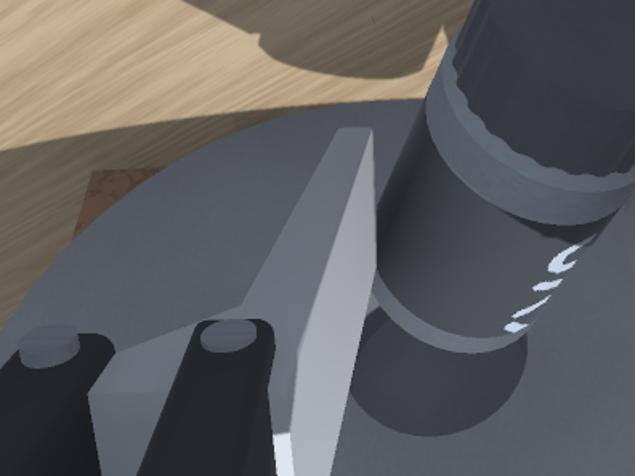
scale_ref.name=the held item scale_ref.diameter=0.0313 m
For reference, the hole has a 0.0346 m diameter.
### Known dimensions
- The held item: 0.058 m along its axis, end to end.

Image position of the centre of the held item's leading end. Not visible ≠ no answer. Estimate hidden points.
(452, 271)
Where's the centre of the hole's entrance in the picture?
(434, 344)
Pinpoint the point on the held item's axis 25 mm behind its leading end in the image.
(504, 181)
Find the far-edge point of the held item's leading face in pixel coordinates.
(441, 203)
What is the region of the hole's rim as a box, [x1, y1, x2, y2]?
[340, 263, 527, 436]
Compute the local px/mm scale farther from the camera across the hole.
4.9
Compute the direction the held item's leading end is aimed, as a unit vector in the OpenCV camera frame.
[-0.33, 0.65, 0.68]
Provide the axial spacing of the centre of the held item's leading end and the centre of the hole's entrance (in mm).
24.7
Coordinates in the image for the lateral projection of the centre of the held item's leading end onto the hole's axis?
(421, 274)
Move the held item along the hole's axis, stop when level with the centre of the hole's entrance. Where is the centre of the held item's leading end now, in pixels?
(461, 341)
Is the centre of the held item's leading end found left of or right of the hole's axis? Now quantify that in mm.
5.0 mm right
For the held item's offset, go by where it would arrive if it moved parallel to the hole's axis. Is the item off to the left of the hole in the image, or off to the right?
It's off to the right.
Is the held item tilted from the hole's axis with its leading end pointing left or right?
left
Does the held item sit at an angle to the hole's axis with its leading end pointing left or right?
left
